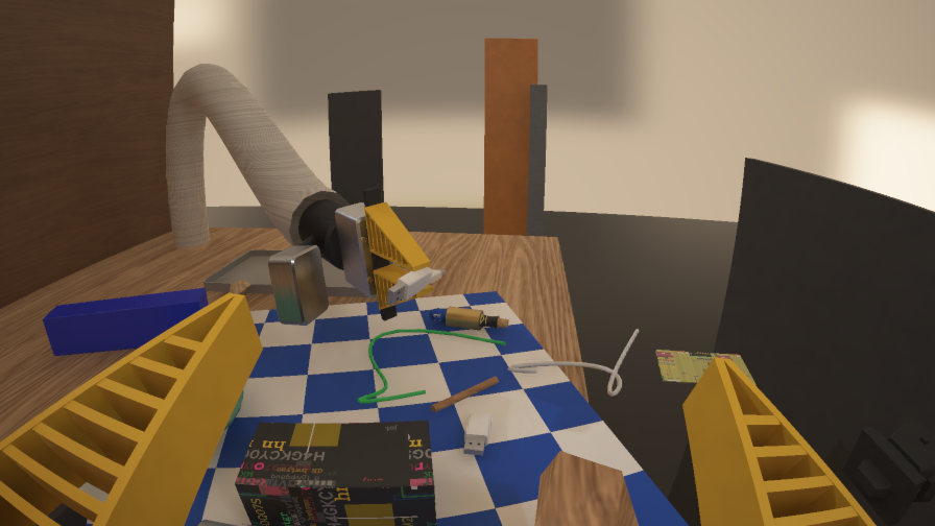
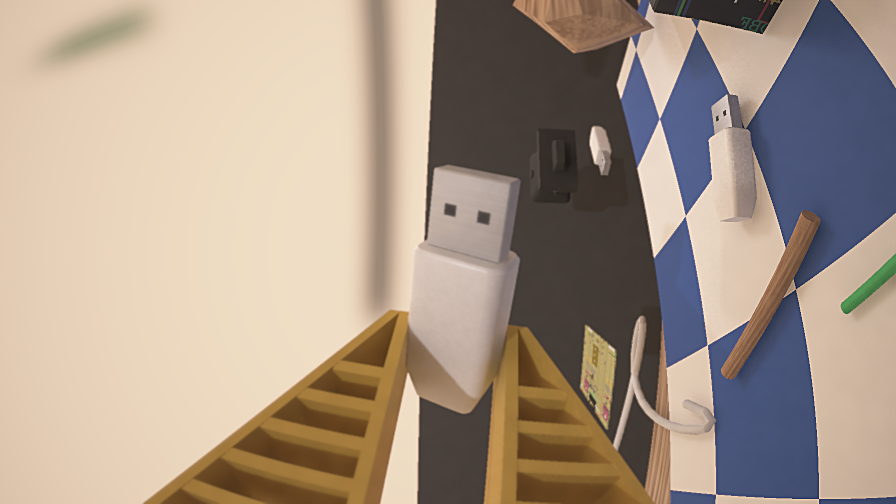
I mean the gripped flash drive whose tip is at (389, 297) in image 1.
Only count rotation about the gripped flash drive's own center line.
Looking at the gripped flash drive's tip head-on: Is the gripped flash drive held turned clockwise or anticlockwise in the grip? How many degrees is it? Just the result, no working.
clockwise, 21.2°
